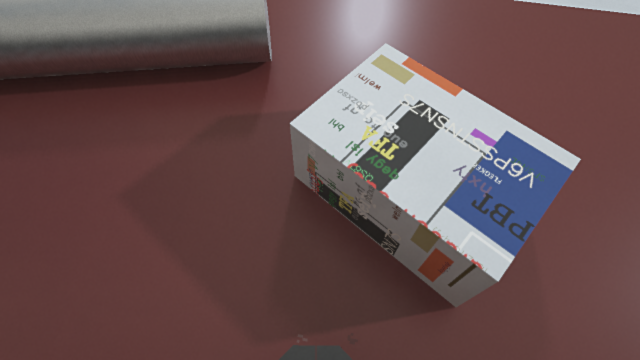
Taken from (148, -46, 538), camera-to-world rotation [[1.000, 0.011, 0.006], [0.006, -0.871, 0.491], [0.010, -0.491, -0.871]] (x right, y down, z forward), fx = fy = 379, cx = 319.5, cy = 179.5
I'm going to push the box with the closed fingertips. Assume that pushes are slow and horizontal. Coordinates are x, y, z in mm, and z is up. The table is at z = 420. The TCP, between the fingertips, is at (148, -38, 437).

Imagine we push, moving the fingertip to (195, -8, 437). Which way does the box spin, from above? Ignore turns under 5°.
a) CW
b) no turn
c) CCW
c
